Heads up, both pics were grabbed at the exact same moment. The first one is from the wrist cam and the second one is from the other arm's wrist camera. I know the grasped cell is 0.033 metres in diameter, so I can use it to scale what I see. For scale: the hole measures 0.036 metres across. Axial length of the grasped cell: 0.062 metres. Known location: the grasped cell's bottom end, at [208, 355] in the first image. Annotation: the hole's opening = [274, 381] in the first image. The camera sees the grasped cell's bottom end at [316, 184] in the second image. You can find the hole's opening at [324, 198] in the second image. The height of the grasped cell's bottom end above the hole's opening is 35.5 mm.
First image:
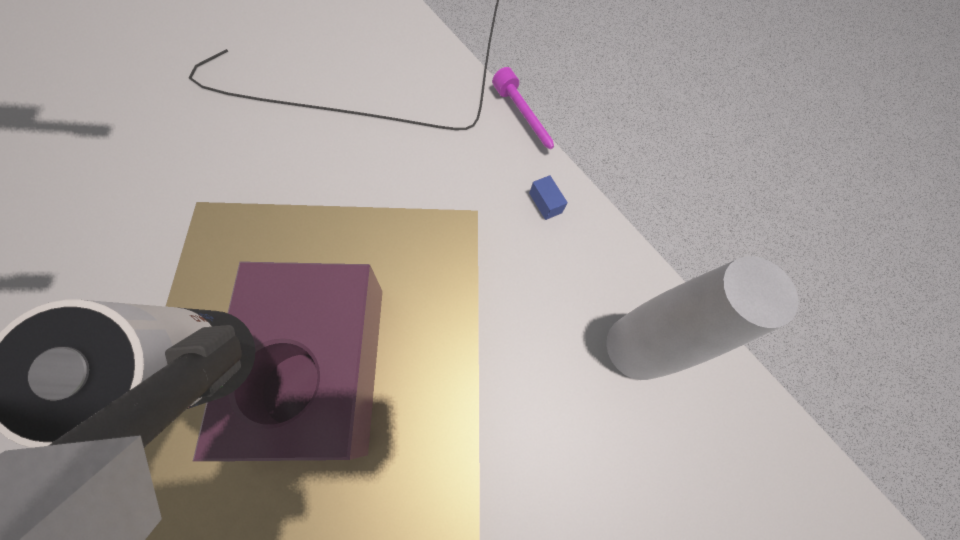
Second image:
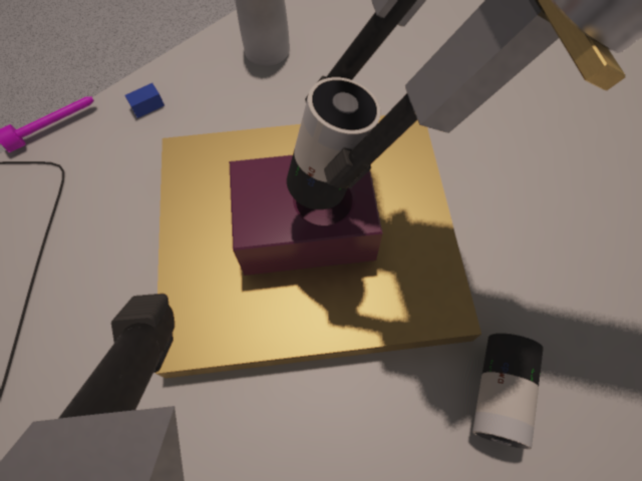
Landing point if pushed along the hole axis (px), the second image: [317, 215]
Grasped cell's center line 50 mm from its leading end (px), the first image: [101, 368]
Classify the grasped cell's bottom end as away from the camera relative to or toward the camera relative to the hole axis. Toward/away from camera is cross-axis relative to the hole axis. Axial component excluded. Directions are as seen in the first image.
Away
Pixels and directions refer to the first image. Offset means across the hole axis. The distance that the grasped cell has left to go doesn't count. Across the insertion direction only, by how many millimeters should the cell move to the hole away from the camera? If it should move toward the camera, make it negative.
-12.2 mm
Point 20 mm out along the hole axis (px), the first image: [255, 376]
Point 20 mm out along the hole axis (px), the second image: [323, 181]
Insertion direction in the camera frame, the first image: [-0.07, 0.37, 0.92]
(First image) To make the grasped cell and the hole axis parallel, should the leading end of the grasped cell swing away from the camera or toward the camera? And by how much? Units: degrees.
Toward, 7°
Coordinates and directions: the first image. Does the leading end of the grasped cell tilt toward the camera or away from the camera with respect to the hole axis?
Away
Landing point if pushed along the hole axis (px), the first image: [251, 369]
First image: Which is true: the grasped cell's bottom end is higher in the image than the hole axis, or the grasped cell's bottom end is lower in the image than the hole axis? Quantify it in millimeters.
Higher, 2.2 mm
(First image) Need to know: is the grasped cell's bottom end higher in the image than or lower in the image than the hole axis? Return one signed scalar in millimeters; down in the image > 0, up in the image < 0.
-2.2
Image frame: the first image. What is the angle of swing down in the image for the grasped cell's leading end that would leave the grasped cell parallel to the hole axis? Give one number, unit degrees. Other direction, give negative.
12
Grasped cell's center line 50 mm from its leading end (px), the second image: [338, 121]
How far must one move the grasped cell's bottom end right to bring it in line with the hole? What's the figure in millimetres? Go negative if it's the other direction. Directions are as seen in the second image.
4.5
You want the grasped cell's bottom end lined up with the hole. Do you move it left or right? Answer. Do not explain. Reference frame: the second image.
Right
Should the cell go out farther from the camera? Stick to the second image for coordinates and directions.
Yes
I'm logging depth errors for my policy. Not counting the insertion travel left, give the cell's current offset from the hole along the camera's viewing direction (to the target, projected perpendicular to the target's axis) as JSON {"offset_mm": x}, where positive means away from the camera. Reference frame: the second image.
{"offset_mm": -11.6}
